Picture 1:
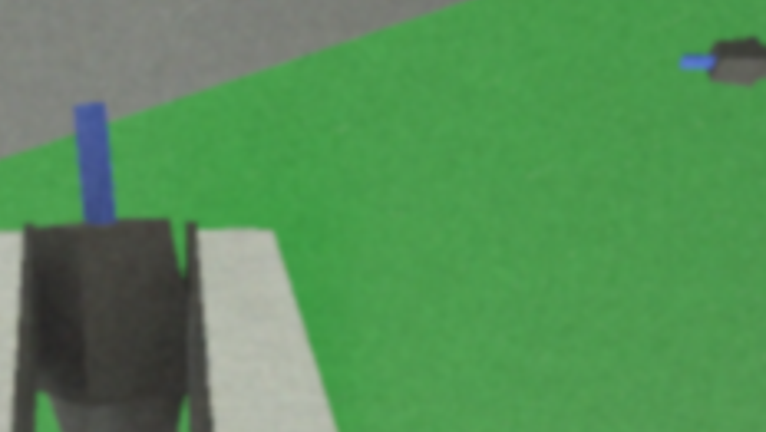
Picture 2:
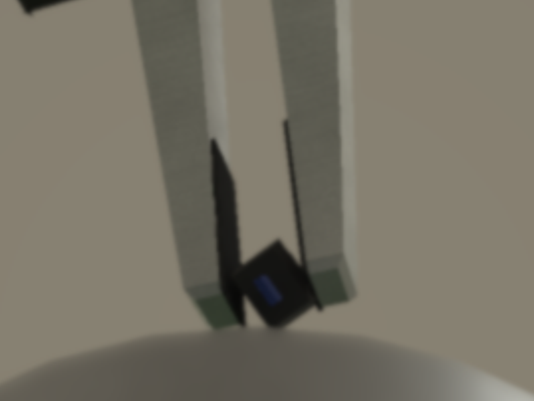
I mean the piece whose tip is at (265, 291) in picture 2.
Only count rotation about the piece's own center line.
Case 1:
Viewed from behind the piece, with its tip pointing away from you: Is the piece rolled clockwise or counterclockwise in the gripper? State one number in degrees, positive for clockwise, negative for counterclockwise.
23
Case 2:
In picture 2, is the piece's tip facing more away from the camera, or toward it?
Toward
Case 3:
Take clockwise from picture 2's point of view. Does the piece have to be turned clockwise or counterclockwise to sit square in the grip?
Clockwise
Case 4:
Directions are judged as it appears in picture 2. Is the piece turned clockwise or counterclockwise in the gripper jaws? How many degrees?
Counterclockwise, 23 degrees
